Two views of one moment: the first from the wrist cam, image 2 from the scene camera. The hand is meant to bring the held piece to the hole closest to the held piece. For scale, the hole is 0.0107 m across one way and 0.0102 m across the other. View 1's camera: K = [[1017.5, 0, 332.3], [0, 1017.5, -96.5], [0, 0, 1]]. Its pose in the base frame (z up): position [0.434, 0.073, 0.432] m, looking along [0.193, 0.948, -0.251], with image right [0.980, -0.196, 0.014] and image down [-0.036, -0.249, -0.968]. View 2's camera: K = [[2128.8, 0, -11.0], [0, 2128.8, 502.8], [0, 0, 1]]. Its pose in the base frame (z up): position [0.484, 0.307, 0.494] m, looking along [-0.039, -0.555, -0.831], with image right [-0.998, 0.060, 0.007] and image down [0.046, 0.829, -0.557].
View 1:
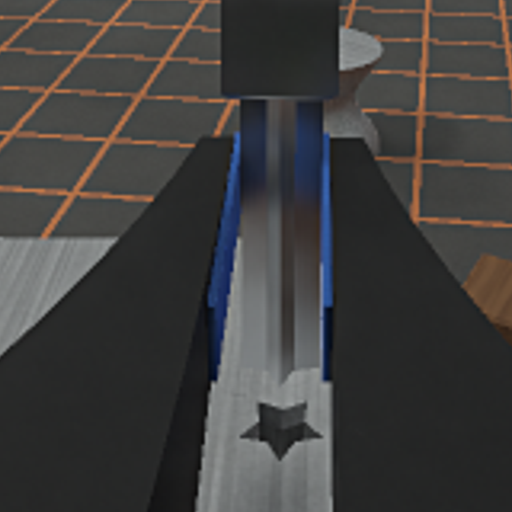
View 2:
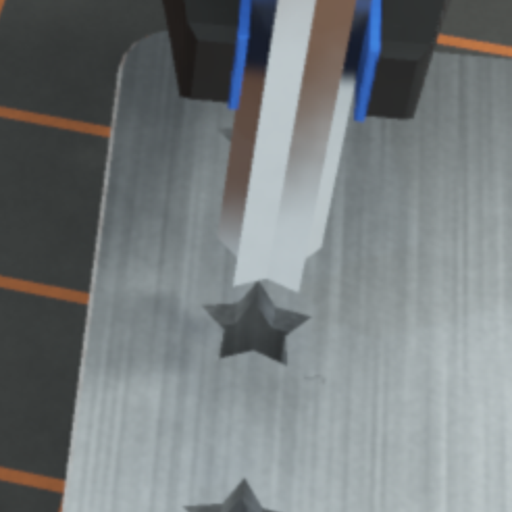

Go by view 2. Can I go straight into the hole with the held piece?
Yes. It's lined up and straight, so push it straight in.
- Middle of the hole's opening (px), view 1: (281, 426)
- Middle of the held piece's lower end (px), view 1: (281, 358)
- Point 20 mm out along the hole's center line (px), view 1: (281, 290)
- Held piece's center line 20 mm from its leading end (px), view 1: (281, 216)
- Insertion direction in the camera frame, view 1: [-0.01, 0.97, 0.25]
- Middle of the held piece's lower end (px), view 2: (268, 255)
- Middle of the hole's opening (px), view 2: (255, 325)
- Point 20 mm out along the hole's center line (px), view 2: (280, 182)
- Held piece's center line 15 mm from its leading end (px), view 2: (288, 141)
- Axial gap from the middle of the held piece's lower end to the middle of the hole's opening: 10 mm
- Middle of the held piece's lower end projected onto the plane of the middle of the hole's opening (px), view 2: (255, 325)
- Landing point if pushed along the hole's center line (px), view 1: (281, 427)
